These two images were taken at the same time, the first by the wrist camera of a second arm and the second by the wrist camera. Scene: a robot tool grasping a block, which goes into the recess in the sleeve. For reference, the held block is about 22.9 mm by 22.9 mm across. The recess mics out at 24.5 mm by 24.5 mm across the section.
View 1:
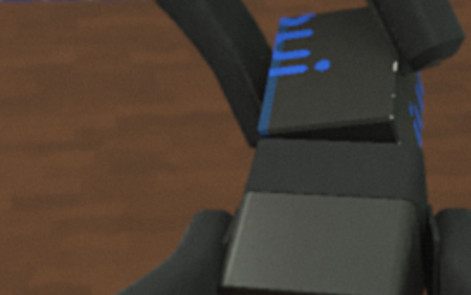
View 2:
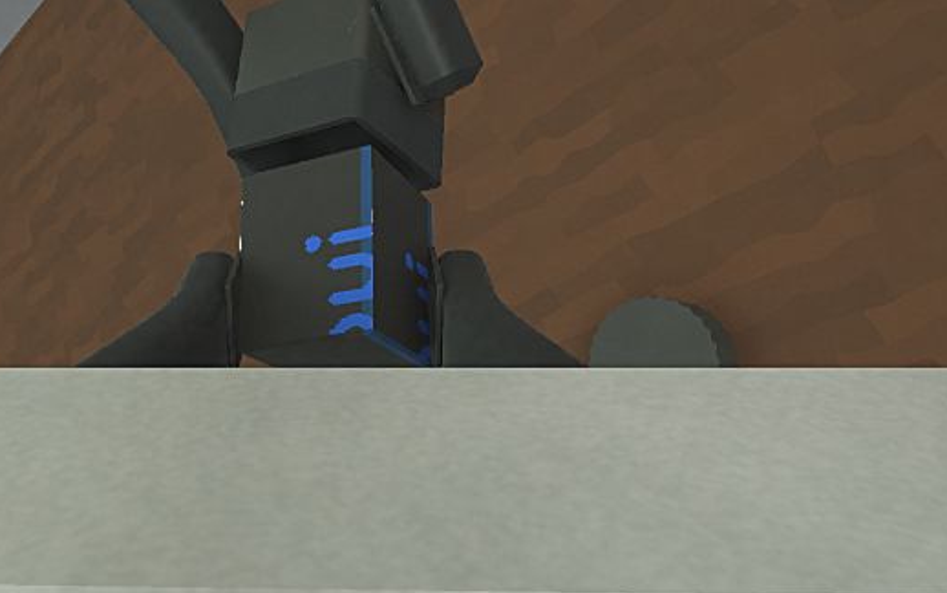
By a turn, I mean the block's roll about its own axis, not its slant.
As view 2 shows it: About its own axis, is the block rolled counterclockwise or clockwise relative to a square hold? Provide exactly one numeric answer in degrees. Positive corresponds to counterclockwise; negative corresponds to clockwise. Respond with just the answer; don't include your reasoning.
26
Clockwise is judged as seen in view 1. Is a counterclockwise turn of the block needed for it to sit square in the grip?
Yes
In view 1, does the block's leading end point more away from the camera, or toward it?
Toward
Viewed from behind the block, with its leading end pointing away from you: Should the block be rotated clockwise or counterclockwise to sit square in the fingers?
Clockwise
